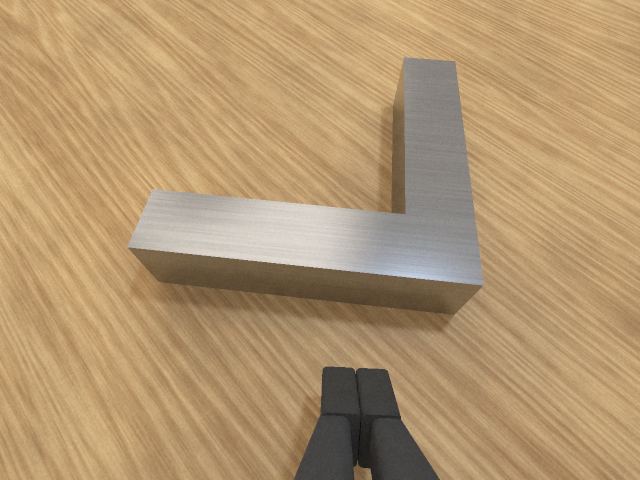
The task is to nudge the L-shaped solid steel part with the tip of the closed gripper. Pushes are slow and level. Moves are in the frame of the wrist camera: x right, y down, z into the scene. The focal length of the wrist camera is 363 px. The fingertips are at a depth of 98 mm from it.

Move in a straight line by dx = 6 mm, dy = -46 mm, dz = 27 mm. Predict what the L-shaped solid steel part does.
It slides along with almost no turn.

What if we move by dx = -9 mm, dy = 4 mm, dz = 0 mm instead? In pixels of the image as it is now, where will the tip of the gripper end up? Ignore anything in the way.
[320, 407]

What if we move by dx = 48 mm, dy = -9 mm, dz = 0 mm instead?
[531, 359]
